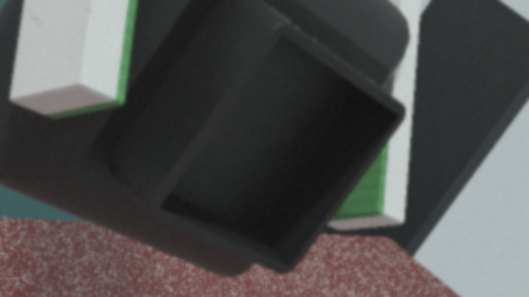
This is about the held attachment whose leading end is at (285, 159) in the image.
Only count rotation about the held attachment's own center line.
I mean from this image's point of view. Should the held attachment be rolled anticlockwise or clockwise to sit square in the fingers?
Anticlockwise
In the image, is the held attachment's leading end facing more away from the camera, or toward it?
Toward
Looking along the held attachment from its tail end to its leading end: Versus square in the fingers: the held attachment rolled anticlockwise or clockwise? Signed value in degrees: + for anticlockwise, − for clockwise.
4
